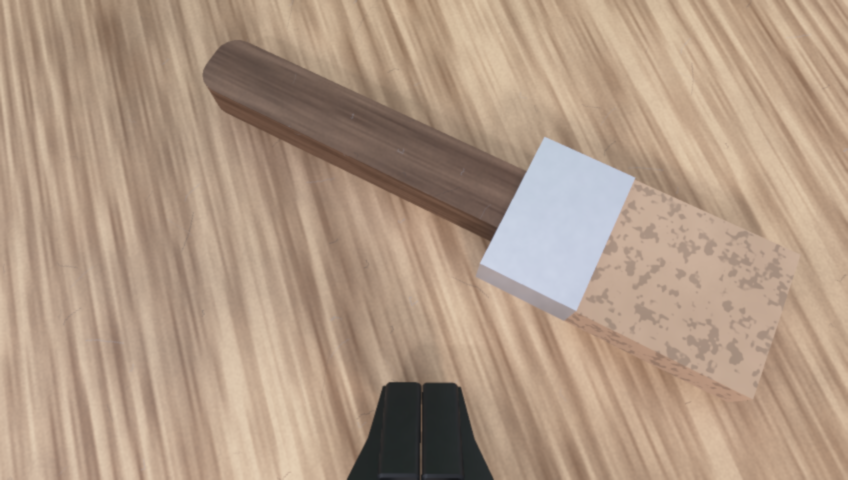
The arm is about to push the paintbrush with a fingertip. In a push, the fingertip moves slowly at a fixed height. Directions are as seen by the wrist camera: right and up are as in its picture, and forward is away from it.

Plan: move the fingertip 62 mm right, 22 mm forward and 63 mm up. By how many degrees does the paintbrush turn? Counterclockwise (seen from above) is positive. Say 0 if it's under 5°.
34

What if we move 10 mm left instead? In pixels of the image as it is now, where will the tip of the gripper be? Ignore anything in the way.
(380, 402)
